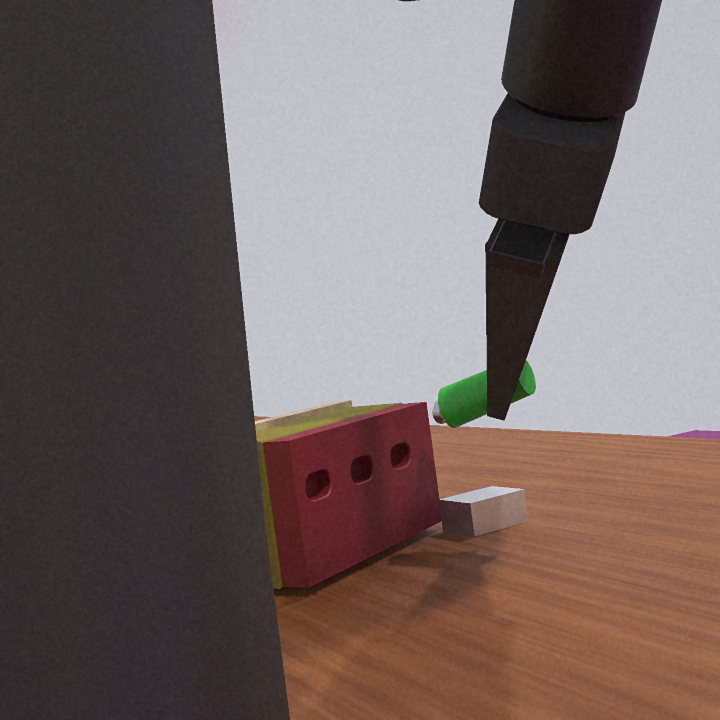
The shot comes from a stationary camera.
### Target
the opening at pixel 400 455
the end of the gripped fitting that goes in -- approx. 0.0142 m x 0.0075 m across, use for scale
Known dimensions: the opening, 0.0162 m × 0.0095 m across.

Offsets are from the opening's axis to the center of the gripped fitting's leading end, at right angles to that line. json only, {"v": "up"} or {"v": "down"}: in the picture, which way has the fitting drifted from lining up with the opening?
{"v": "up"}
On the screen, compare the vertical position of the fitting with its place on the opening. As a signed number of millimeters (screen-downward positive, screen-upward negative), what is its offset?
-17.0 mm
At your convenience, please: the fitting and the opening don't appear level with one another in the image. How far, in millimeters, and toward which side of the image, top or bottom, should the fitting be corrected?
Toward the bottom, 17.0 mm
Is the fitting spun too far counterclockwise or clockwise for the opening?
Counterclockwise
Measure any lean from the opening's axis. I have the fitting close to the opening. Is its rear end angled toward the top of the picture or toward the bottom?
Top
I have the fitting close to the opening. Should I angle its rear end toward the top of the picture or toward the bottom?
Bottom
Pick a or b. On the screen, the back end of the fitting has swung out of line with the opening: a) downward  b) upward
b
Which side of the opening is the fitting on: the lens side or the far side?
the far side
